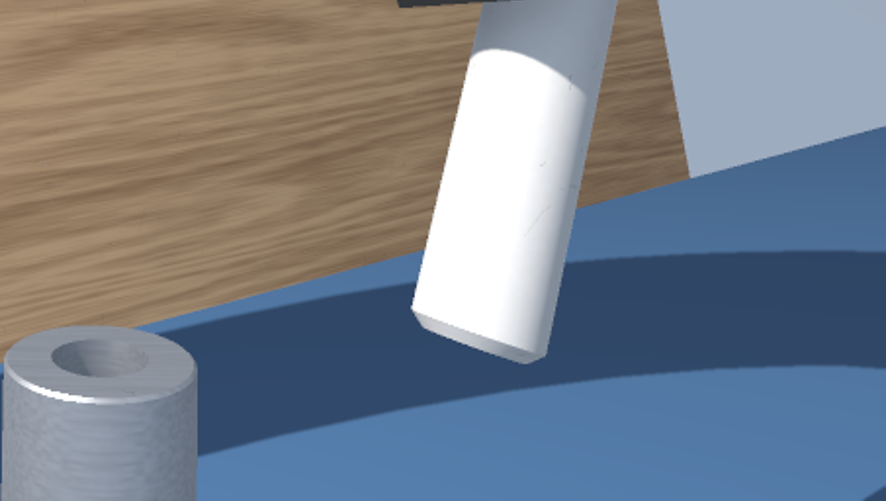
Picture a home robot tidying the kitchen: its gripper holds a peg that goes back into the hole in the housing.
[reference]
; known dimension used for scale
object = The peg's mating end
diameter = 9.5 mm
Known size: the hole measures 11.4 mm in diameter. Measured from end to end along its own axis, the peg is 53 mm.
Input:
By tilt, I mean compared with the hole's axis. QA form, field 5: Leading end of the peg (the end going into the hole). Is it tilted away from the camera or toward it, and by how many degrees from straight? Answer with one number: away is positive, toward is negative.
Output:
-12°

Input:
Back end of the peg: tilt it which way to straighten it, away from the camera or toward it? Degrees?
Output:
Toward the camera, 12°

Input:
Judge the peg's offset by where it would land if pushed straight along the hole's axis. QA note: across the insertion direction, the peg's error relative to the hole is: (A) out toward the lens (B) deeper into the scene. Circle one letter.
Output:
A

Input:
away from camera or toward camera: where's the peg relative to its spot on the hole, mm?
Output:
toward camera, 21 mm

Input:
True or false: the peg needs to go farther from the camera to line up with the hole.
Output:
True

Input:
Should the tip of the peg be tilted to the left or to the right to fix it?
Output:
The tip should be tilted to the right.

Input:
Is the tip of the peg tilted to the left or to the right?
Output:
The tip is tilted to the left.

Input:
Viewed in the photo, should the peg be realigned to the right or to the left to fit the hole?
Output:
Left

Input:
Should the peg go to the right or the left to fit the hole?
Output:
It should go to the left.
